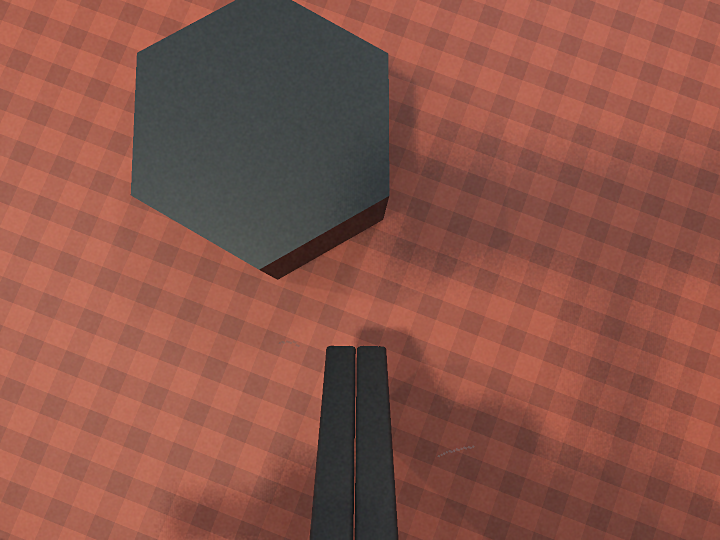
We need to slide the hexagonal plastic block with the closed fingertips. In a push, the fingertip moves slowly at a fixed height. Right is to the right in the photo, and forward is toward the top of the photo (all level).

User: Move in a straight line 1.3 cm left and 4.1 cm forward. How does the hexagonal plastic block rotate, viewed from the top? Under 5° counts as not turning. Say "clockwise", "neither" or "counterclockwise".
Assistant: neither
